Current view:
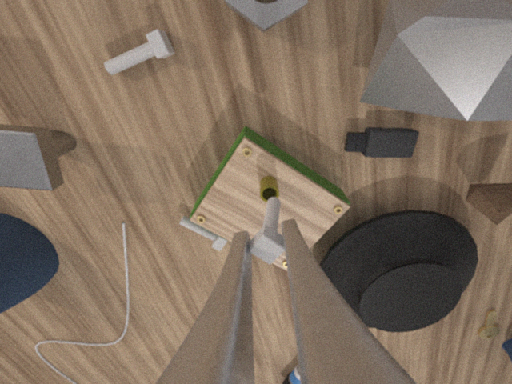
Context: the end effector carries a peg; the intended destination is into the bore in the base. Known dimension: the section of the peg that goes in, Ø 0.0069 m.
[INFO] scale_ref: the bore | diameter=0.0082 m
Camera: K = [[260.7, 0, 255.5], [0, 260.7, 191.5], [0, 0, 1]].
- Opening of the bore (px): (269,194)
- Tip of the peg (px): (274,202)
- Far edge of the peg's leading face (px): (274,208)
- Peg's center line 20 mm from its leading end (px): (270,225)
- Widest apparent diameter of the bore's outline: 15 px
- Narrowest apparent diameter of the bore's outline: 13 px
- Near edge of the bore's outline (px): (268,187)
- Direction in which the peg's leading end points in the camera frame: [0.14, -0.50, 0.86]
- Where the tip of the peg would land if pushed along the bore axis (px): (273,194)

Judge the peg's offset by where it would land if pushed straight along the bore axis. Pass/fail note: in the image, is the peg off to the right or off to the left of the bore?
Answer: Off to the right

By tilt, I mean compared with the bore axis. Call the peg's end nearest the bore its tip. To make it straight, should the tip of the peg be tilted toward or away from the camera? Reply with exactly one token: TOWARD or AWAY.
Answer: AWAY

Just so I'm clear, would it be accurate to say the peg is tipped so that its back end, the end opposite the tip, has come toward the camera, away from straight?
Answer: No

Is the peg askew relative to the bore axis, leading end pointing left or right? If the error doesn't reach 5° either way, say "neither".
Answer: Right

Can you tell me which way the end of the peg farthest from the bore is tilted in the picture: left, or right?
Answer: Left
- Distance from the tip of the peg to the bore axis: 1.9 mm
